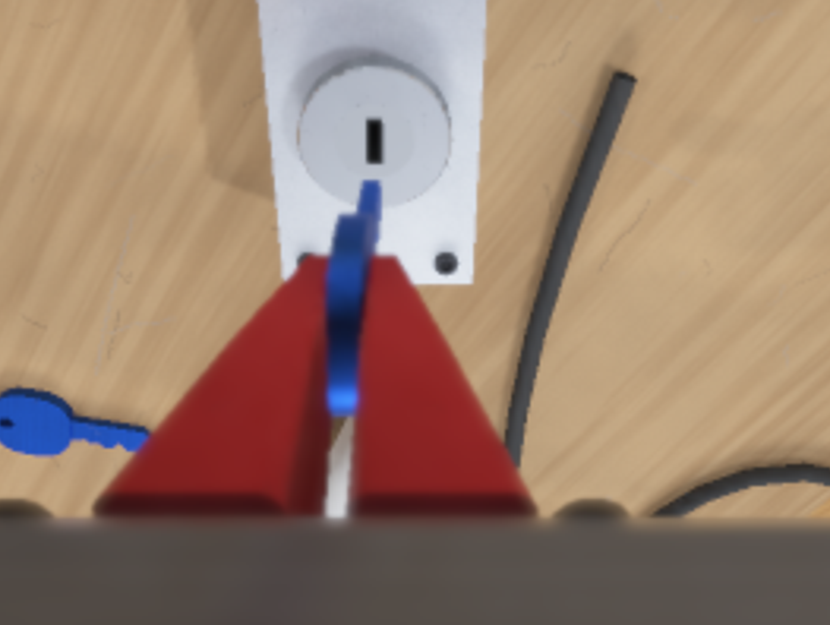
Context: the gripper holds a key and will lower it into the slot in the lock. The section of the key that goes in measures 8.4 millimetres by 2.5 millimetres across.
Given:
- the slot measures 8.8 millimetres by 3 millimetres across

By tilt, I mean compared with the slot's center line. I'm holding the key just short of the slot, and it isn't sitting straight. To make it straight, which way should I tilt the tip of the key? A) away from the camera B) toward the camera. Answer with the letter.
B

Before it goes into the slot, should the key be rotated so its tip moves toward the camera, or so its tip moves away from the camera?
It should be rotated so its tip moves toward the camera.

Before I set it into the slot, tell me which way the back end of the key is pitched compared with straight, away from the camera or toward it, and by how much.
Toward the camera by 5°

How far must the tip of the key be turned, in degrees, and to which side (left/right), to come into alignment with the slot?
3 degrees, left

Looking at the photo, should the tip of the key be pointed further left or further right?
It should be pointed further left.

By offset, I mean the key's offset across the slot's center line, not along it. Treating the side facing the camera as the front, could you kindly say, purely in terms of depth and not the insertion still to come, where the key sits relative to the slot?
In front of it

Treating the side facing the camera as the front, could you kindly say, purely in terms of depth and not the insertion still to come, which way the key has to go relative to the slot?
Toward the back

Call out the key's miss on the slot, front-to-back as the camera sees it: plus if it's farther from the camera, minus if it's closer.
-4 mm
